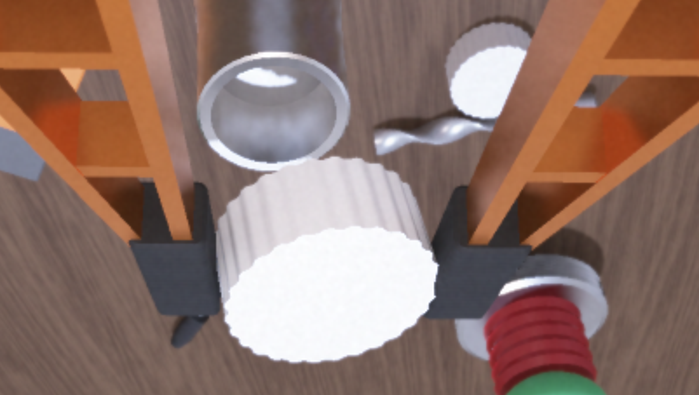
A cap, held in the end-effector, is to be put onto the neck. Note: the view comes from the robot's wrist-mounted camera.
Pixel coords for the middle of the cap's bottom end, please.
(316, 233)
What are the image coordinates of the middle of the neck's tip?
(273, 117)
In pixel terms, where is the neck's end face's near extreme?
(268, 57)
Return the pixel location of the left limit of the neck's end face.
(200, 122)
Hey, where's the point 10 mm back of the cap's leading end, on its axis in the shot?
(330, 292)
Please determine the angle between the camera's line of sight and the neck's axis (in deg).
41°
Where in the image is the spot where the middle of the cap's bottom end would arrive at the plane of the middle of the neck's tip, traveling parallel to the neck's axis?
(307, 124)
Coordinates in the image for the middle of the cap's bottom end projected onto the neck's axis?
(279, 226)
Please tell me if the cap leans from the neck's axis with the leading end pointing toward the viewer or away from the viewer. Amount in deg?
toward, 1°
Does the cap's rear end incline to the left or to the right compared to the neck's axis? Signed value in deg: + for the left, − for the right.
-7
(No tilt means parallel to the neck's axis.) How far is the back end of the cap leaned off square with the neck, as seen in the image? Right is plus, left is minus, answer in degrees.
7°
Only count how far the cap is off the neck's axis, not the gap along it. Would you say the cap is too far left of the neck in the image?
No
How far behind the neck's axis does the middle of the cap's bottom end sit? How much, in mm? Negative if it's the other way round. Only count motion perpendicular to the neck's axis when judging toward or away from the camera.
1.8
